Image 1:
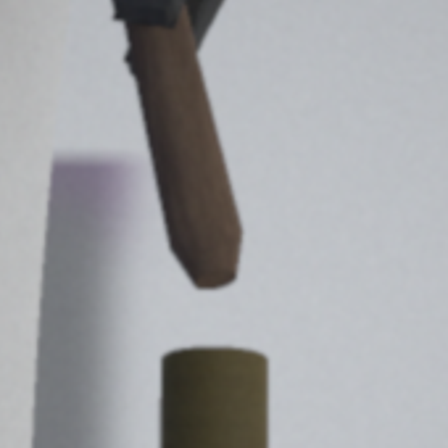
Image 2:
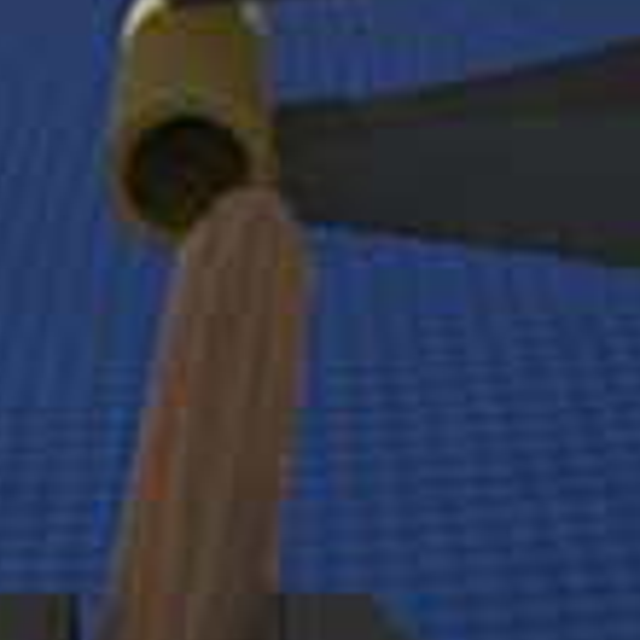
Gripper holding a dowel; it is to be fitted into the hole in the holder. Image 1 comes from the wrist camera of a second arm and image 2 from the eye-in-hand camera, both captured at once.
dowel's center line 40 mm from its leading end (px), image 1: (168, 75)
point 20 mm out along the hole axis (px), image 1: (216, 235)
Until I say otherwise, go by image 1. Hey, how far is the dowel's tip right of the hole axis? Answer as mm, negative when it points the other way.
0.0
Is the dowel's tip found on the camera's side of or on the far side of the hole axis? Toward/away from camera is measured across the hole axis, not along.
camera's side
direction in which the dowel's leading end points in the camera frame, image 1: [0.22, 0.93, -0.30]
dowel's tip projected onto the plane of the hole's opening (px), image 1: (214, 348)
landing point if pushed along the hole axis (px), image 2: (252, 173)
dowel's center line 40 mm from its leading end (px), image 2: (198, 548)
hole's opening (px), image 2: (188, 175)
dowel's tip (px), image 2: (253, 217)
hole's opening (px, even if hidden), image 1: (214, 357)
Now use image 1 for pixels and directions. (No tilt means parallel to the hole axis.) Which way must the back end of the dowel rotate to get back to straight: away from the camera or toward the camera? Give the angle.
Toward the camera, 7°
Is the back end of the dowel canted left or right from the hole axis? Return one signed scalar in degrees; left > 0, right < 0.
13
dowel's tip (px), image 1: (215, 280)
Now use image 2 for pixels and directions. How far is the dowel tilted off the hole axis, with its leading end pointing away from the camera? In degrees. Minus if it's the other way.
-13
